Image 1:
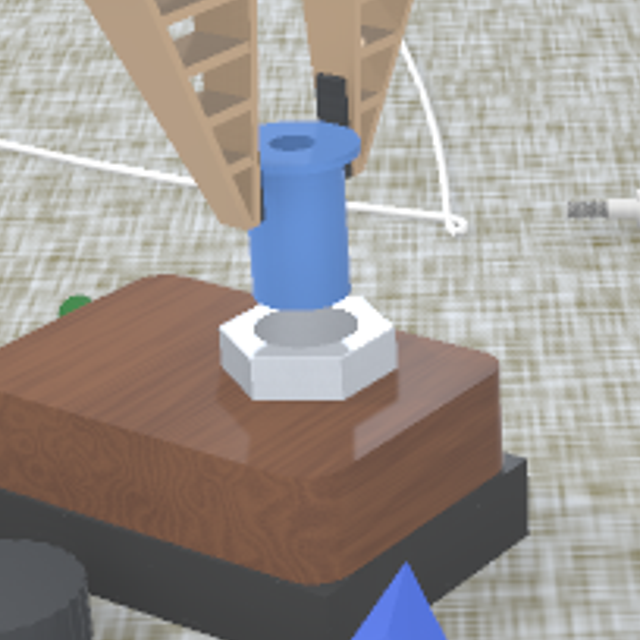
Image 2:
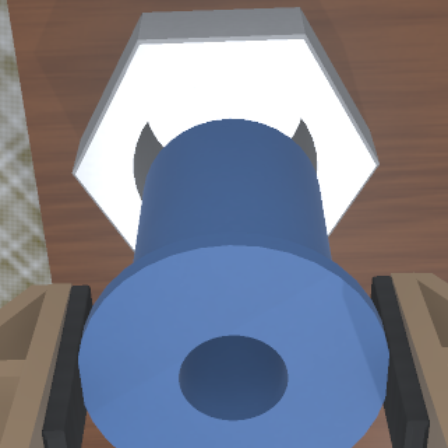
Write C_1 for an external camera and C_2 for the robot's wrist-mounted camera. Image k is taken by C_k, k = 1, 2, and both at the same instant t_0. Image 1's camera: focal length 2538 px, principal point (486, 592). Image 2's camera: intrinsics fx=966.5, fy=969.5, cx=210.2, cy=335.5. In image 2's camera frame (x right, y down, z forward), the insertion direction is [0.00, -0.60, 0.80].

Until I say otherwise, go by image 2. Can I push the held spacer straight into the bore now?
Yes. It's lined up and straight, so push it straight in.

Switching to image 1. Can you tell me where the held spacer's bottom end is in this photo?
(302, 292)

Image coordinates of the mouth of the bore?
(306, 326)

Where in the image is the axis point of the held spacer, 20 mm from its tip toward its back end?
(296, 201)

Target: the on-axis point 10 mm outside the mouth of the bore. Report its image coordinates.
(303, 282)

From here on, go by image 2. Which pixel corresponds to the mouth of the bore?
(225, 170)

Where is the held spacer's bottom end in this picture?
(231, 201)

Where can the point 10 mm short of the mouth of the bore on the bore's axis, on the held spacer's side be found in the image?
(225, 210)

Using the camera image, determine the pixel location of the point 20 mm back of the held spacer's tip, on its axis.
(232, 299)

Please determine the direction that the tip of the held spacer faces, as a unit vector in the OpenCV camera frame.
[0.01, -0.60, 0.80]

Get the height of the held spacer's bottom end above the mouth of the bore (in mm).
8

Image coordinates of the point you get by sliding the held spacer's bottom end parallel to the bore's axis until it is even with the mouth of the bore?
(230, 169)

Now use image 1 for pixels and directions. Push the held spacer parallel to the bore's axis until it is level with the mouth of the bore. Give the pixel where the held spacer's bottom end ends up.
(304, 327)
